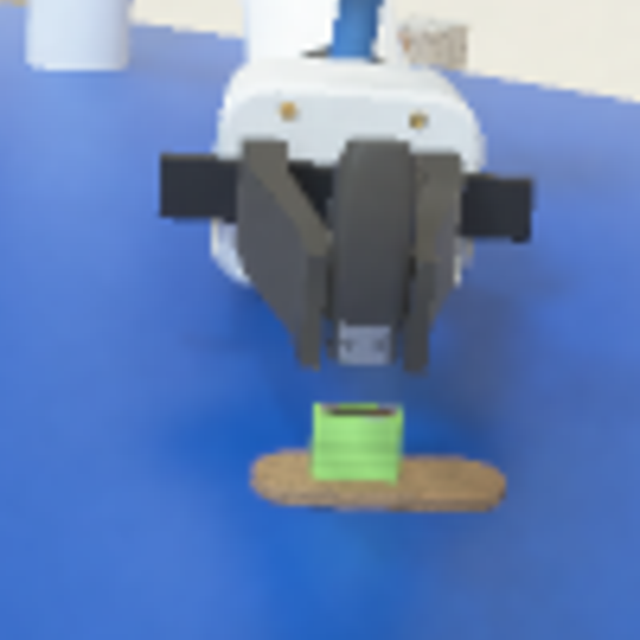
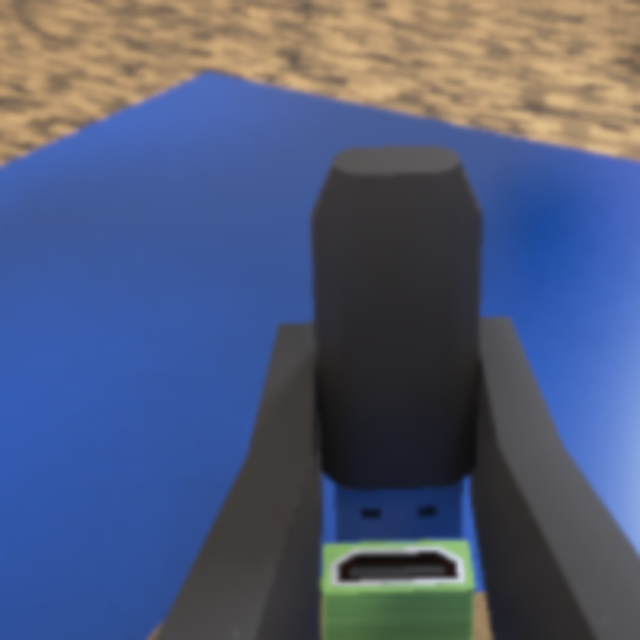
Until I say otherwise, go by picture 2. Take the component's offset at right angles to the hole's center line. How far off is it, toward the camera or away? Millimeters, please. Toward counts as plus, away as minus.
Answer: +4 mm
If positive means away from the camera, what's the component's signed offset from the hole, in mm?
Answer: -4 mm
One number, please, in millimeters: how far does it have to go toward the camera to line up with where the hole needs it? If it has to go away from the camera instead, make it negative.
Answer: -4 mm
